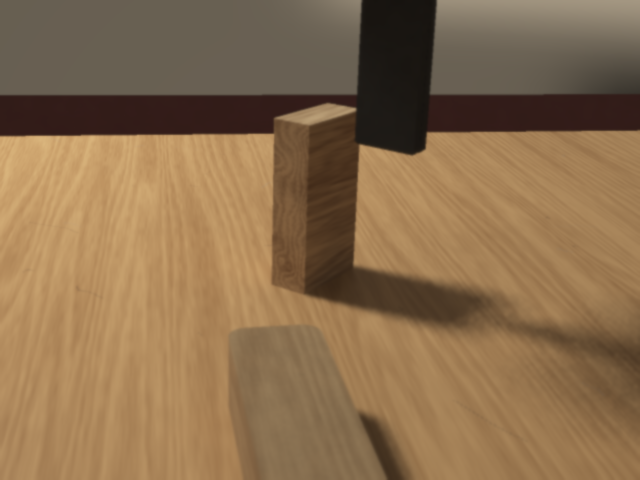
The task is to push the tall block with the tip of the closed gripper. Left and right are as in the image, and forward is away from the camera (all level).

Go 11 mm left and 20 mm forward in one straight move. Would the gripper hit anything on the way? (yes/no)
yes
